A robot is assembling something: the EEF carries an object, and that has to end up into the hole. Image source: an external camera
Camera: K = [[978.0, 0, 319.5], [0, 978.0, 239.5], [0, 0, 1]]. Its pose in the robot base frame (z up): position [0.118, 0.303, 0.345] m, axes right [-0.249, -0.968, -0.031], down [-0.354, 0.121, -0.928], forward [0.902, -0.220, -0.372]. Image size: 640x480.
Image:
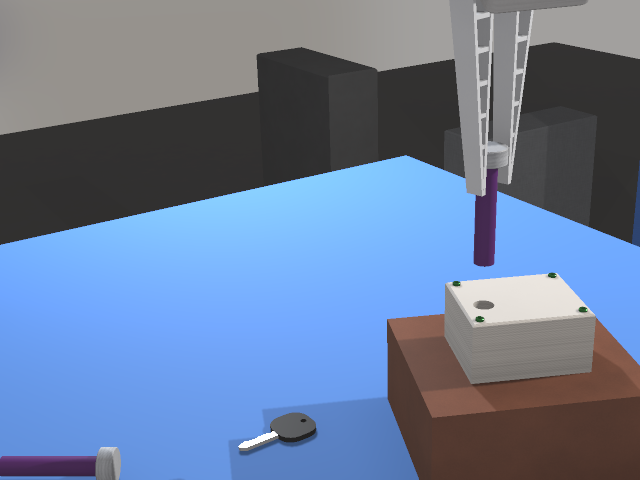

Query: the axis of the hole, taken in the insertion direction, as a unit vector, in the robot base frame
[0.00, 0.00, -1.00]

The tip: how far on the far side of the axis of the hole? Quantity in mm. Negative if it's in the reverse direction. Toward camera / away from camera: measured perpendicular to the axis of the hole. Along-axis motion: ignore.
+0.1

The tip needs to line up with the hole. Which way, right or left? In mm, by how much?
right, 0.7 mm

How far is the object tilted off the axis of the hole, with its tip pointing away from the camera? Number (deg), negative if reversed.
0

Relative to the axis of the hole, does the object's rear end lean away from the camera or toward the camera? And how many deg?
0°
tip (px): (483, 262)
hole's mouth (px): (483, 304)
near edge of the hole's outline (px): (483, 309)
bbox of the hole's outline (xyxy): [473, 300, 494, 309]
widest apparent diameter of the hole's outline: 21 px
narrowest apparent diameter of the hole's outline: 9 px
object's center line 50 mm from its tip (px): (486, 178)
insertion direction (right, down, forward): [0.03, 0.93, 0.37]
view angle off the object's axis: 67°
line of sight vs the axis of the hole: 64°
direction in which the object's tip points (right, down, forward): [0.03, 0.93, 0.37]

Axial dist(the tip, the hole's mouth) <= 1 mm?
no
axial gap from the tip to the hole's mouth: 26.5 mm
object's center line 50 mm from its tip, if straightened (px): (486, 178)
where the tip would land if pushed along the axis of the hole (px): (482, 304)
